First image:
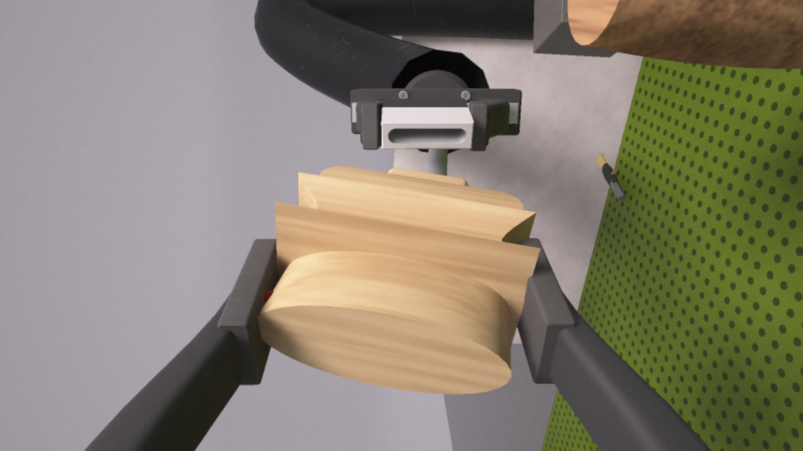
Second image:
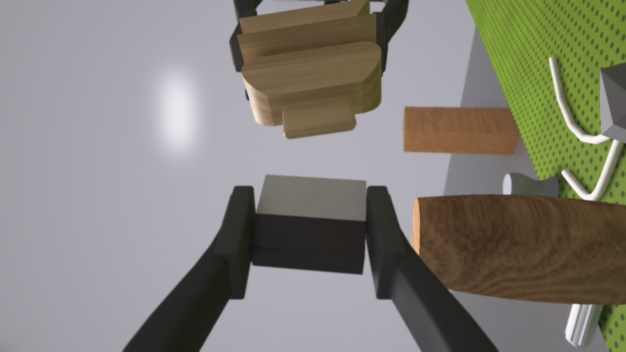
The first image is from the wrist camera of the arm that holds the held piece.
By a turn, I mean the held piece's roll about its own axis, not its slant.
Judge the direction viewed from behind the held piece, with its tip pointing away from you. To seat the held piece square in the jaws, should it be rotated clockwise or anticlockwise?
anticlockwise
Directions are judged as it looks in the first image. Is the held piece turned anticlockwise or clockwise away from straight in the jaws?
clockwise
